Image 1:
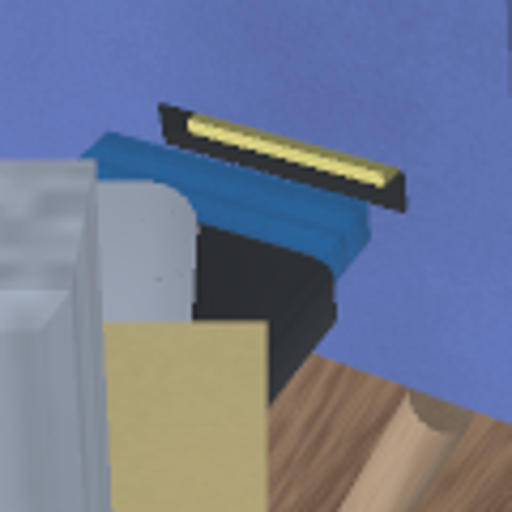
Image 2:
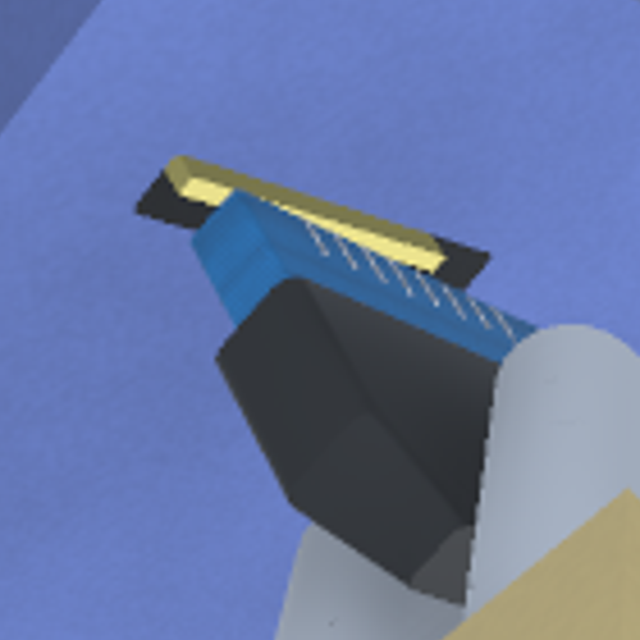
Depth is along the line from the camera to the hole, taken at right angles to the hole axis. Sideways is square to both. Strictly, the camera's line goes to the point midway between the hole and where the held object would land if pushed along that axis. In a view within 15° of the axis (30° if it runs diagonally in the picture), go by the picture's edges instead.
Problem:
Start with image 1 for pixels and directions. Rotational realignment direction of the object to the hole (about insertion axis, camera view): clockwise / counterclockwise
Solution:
counterclockwise

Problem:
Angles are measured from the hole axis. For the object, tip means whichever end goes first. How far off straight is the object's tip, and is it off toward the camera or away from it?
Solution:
3°, away from the camera

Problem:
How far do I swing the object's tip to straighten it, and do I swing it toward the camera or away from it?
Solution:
3°, toward the camera

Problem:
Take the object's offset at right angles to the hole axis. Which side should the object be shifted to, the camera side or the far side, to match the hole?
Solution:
The camera side, 1.2 mm.

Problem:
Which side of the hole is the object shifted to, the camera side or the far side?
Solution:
The far side, 1.2 mm.

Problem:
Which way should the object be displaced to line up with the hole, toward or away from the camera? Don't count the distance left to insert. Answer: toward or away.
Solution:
toward

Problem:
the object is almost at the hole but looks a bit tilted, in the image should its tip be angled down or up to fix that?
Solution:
its tip should be angled down.

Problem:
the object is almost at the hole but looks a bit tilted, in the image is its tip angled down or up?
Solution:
its tip is angled up.
